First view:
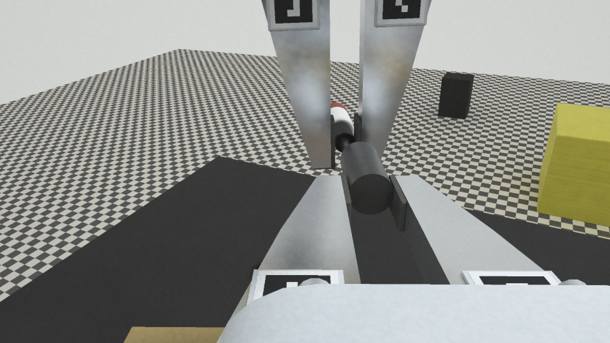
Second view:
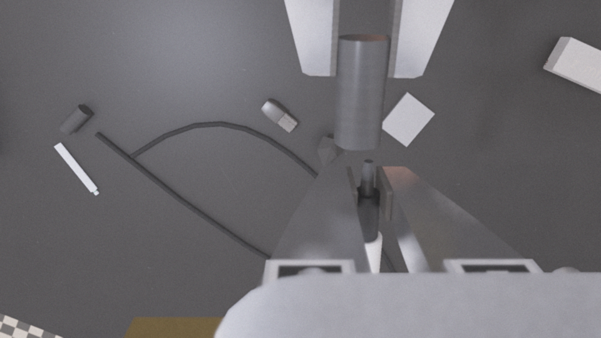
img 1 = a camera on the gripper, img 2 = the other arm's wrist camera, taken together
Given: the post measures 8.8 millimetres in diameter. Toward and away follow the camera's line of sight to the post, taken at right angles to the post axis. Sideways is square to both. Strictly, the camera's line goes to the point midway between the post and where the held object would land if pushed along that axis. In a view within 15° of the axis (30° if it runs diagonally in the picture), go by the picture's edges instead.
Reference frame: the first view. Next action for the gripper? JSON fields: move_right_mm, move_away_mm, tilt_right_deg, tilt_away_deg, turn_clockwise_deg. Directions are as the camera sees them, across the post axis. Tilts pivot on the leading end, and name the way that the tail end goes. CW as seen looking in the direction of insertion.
{"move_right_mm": -2.9, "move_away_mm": -2.0, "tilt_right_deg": 1, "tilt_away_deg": -1, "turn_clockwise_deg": 0}
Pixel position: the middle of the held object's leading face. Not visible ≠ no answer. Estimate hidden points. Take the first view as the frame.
[358, 159]
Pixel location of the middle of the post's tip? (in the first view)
[347, 151]
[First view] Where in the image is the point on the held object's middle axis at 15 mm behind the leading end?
[364, 176]
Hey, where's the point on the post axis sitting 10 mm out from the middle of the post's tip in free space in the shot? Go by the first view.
[350, 161]
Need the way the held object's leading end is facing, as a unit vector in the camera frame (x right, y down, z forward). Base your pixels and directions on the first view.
[-0.01, -0.39, 0.92]
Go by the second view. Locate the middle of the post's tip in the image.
[368, 161]
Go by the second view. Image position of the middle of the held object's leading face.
[357, 142]
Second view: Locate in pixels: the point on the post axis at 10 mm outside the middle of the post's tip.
[370, 128]
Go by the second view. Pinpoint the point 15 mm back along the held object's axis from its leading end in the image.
[360, 89]
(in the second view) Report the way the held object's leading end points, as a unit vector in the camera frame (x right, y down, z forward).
[0.00, 0.90, 0.43]
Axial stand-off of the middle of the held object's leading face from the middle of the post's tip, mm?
5 mm
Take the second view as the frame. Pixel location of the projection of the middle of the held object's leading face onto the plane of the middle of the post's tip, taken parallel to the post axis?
[356, 159]
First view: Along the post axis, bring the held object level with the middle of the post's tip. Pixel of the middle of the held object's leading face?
[356, 153]
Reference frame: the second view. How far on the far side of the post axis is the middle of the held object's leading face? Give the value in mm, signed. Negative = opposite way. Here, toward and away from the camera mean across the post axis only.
0
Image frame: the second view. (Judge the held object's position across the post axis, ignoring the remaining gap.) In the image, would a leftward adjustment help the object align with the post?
No
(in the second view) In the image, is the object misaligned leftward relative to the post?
Yes
